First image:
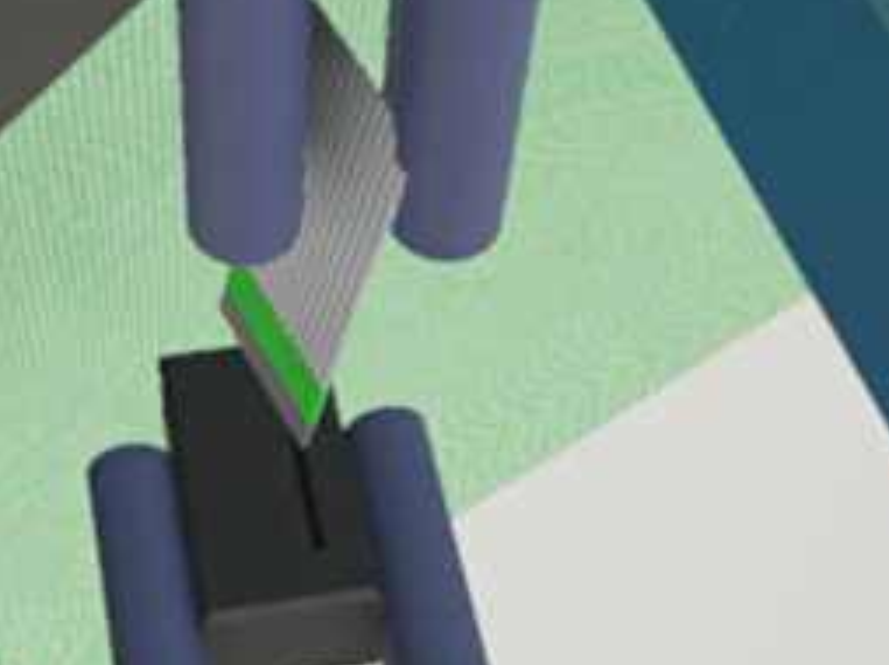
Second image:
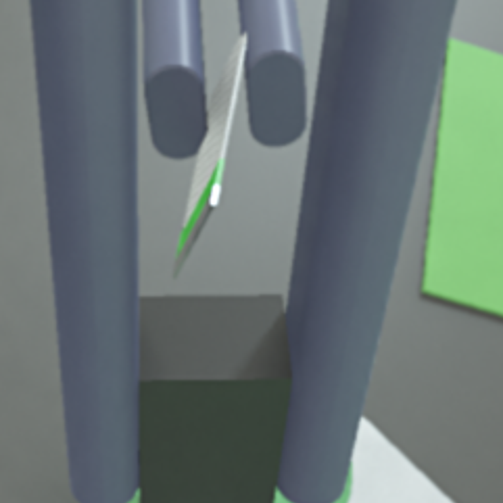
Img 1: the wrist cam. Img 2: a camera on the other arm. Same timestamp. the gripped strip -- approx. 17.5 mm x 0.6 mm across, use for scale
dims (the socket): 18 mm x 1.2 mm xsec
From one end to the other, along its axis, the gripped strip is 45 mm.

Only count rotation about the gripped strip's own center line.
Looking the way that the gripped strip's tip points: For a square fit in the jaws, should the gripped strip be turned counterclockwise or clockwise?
Clockwise
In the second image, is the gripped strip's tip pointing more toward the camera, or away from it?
Toward
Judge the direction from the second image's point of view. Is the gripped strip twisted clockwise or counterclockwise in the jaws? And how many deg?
Clockwise, 27°
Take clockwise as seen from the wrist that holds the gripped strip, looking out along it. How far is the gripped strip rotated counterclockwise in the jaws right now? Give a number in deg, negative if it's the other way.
+27
